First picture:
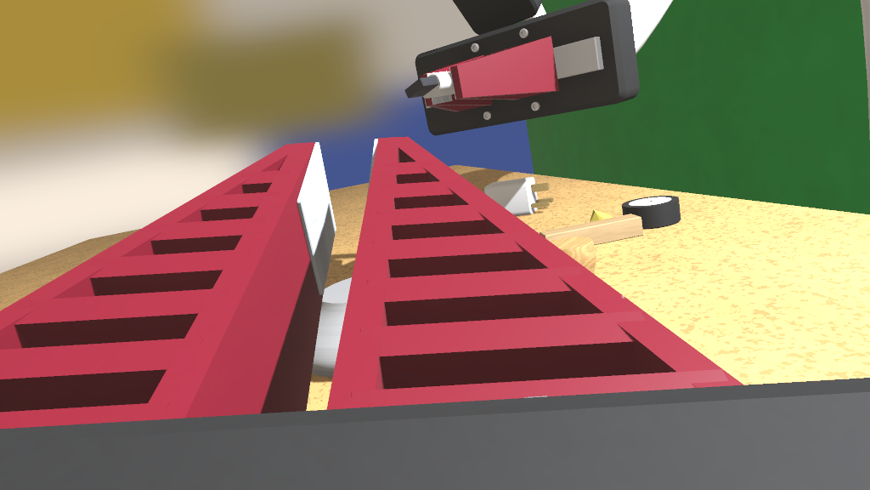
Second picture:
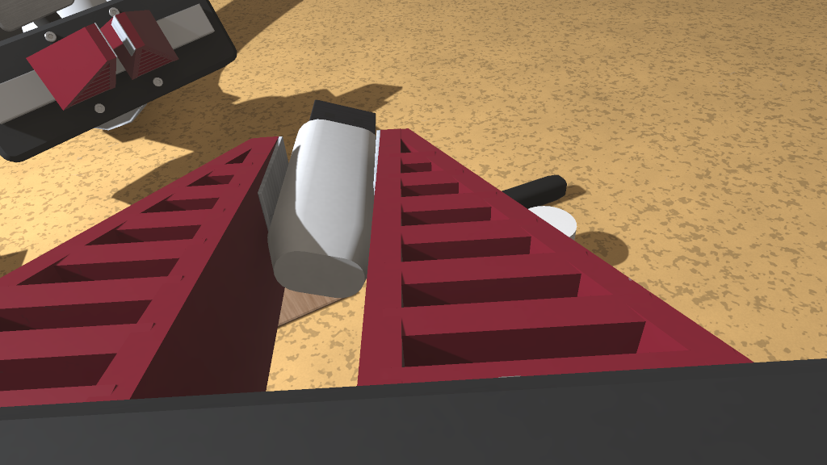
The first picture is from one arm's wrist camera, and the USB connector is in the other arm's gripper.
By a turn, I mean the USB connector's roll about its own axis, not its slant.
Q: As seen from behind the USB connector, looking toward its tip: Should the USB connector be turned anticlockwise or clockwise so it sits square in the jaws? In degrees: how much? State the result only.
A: 18° anticlockwise

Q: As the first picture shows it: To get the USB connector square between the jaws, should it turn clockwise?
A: Yes

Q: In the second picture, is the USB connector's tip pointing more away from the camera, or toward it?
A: Away
